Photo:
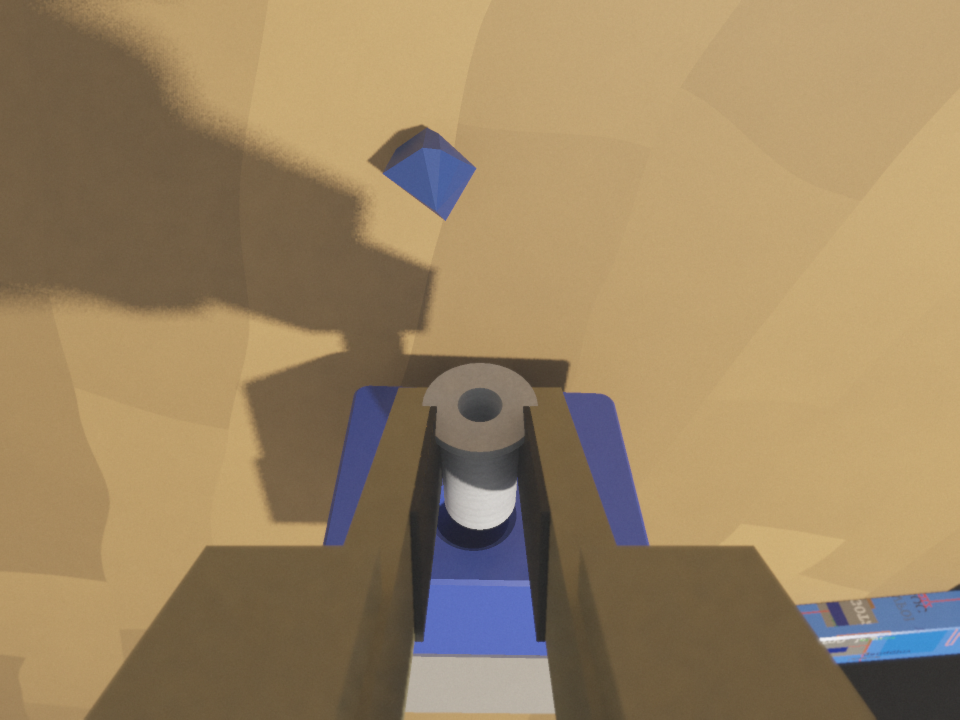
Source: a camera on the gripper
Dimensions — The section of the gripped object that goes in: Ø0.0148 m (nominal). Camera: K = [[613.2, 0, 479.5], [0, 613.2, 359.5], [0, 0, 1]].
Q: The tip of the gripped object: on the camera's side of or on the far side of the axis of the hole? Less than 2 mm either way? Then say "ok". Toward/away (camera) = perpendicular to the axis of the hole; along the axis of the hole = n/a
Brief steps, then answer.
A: Tip at [479, 497], hole at [472, 511]
Gap along the axis ≈ 8.9 mm
Pushed straight in, it lands at [477, 522]
Its miss has a component of 9.9 px towards the camera
Scale that way ≈ 3.88 px/mm
Offset = 9.9 / 3.88 = 2.6 mm
Final answer: camera's side

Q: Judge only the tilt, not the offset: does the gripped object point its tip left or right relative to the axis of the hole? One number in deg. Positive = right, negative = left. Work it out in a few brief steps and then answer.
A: Tip at [479, 497]
20 mm back along its center line: [480, 438]
If it were straight, that would be at [485, 431]
The difference has a component of 5.3 px left
At about 5.41 px/mm, that's 5.3 / 5.41 = 1.0 mm
Its rear end leans asin(1.0 / 20) = 3° that way, so its tip points right
Final answer: +3

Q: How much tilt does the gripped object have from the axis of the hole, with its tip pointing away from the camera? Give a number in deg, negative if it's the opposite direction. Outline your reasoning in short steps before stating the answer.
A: If it were straight, the gripped object would be seen about 37° from end-on
It's seen about 32° from end-on
Its rear end leans 37 - 32 = 5° towards the camera, so its tip points away from the camera
Final answer: +5

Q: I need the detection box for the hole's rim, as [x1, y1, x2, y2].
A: [435, 481, 509, 544]

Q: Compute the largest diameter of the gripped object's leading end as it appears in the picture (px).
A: 71 px

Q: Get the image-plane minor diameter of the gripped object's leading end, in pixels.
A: 62 px

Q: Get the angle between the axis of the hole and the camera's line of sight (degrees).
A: 35 deg

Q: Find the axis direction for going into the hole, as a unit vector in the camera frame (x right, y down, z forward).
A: [-0.06, 0.75, 0.65]

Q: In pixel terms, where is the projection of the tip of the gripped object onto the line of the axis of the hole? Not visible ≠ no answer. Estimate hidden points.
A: [474, 486]

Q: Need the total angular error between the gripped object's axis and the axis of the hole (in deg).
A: 6 deg
